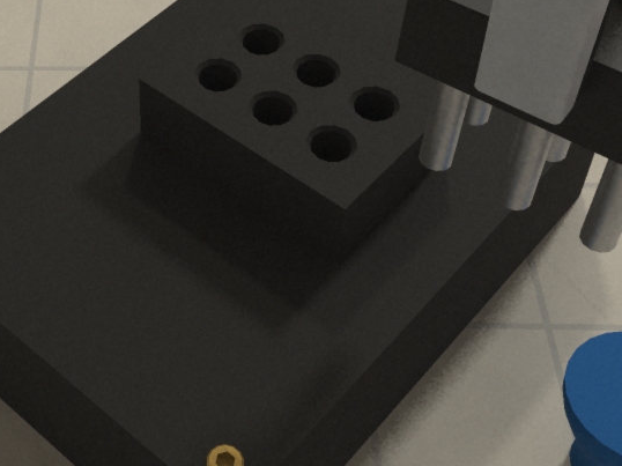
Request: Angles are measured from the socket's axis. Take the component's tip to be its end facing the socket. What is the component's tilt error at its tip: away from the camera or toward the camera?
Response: The tip is off by 4° toward the camera.
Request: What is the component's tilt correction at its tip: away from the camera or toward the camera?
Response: The tip needs 4° away from the camera.
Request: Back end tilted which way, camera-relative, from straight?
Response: Away from the camera.
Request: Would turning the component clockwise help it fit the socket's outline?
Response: Yes.
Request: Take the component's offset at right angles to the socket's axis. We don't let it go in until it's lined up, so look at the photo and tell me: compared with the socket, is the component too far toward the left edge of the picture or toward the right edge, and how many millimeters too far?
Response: Toward the right edge, 37 mm
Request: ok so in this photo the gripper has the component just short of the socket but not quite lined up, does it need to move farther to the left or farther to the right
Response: farther to the left
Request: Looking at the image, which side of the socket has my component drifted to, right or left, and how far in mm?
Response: Right, 37 mm
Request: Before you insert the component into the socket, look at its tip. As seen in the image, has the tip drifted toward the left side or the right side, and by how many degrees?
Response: The left side, 2 degrees
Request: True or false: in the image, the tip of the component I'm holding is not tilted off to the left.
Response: False
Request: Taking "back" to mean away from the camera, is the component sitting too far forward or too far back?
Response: too far forward
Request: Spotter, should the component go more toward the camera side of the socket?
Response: No
